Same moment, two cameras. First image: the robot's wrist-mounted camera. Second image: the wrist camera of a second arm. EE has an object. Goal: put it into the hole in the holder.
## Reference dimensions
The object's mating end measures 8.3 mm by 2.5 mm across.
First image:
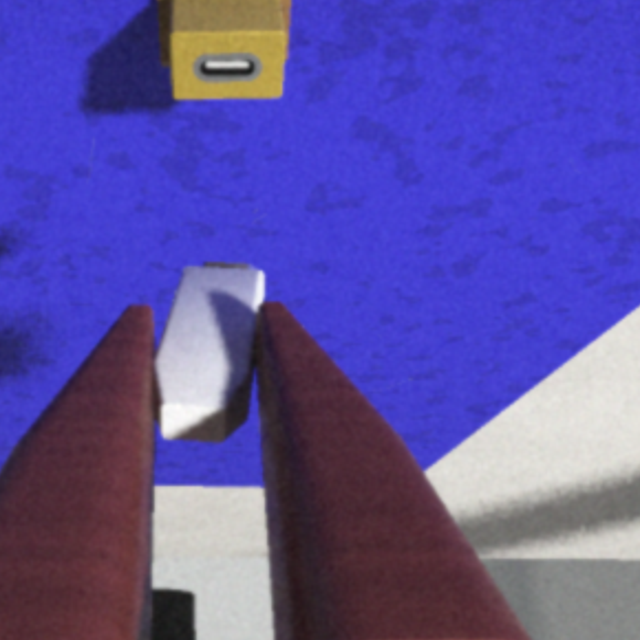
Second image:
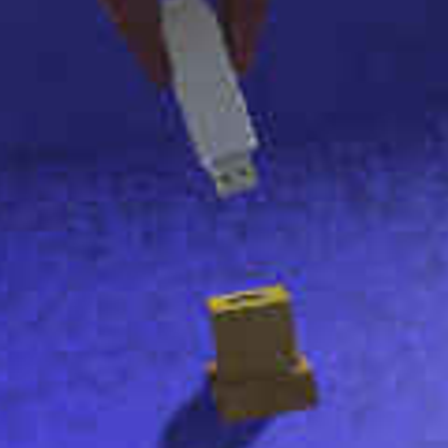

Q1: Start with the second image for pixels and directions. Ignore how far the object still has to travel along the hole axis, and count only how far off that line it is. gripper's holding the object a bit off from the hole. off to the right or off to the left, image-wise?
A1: to the right
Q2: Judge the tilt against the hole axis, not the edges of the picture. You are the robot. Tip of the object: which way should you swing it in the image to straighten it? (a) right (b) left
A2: b
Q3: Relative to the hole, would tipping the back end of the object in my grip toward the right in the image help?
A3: Yes
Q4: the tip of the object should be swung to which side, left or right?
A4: left
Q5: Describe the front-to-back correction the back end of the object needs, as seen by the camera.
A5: Leaning toward the camera
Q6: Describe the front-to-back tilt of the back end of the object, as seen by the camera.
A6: Leaning away from the camera
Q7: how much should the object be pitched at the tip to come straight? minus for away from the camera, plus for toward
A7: -15.8°
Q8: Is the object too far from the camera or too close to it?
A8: Too close to the camera, by 18 mm.
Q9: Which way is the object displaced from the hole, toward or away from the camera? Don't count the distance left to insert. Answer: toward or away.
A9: toward
